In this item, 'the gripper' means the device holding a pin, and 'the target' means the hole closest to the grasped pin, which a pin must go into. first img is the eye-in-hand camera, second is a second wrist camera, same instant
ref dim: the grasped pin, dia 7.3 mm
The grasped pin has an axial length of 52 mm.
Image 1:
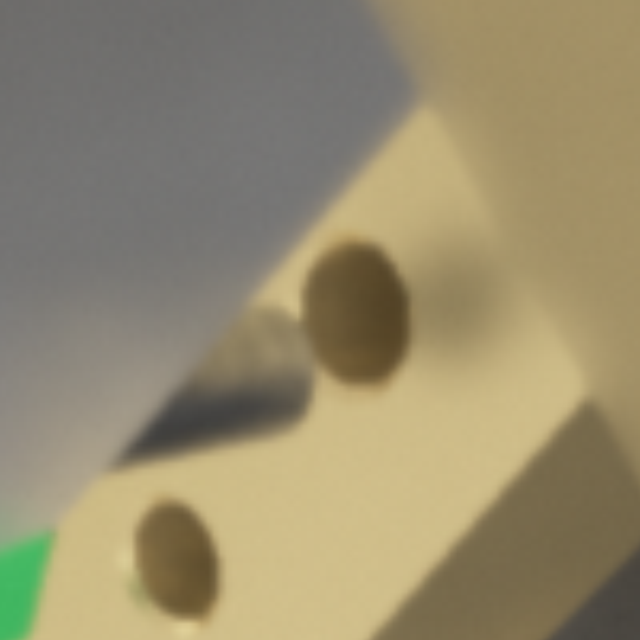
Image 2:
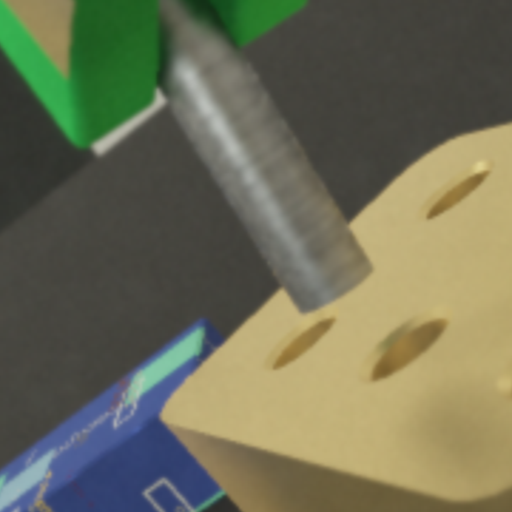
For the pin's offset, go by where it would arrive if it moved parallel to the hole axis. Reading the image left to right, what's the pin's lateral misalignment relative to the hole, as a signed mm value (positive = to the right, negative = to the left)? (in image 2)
-1.5 mm
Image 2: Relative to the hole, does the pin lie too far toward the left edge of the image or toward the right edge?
It lies too far toward the left edge.
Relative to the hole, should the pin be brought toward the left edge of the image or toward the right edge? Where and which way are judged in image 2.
It should be brought toward the right edge.
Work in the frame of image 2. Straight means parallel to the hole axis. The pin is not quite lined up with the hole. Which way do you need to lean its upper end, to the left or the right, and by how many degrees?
To the left, 7.2°
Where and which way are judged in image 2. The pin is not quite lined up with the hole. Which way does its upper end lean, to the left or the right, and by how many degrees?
To the right, 7.2°
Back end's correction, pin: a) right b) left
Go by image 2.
b
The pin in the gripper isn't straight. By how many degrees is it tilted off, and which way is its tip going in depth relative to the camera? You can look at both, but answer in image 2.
3.8°, tip toward the camera
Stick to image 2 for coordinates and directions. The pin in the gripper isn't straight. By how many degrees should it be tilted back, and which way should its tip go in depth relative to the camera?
3.8°, tip away from the camera
